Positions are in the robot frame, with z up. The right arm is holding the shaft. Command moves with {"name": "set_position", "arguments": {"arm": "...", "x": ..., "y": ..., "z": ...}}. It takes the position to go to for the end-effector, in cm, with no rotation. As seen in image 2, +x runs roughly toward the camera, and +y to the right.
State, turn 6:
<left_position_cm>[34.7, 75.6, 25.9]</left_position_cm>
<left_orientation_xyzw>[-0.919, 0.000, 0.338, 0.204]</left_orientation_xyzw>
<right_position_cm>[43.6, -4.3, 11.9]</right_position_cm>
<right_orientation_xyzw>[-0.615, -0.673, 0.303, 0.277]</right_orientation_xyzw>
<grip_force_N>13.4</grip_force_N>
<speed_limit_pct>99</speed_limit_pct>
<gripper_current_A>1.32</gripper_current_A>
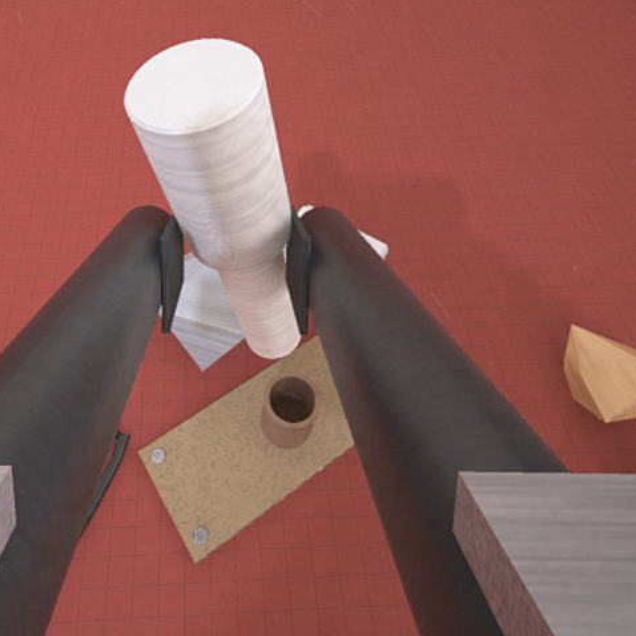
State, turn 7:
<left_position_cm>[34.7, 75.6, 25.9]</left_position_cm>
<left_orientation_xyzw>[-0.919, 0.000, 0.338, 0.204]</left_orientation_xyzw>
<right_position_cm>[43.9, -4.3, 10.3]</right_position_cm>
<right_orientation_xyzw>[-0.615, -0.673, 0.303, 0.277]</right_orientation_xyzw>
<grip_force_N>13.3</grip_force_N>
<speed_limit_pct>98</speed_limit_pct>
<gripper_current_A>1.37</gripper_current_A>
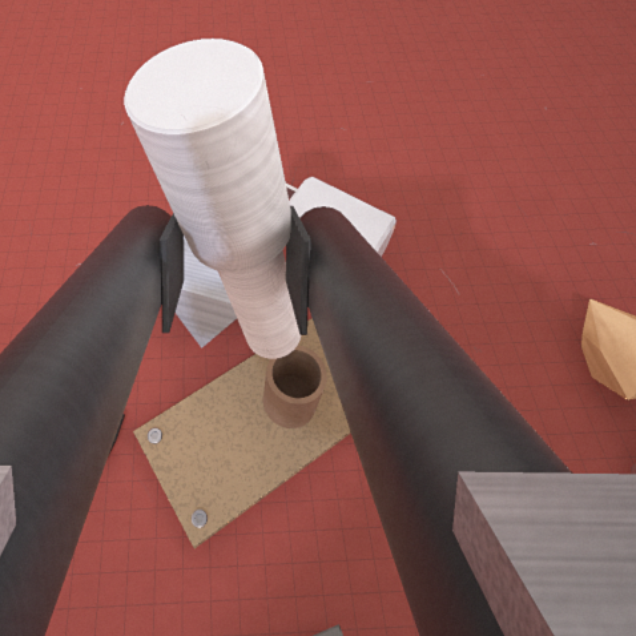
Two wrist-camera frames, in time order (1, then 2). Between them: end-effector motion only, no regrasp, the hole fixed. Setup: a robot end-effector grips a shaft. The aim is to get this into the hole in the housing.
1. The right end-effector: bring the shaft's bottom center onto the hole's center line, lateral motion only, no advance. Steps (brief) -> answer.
Now at [43.9, -4.3, 10.3]
Move by [0.0, 0.9, 0.0]
x: 43.9 + 0.0 = 43.9
y: -4.3 + 0.9 = -3.4
z: 10.3 + 0.0 = 10.3
Answer: {"name": "set_position", "arguments": {"arm": "right", "x": 43.9, "y": -3.4, "z": 10.3}}
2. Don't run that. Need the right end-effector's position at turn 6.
[43.6, -4.3, 11.9]
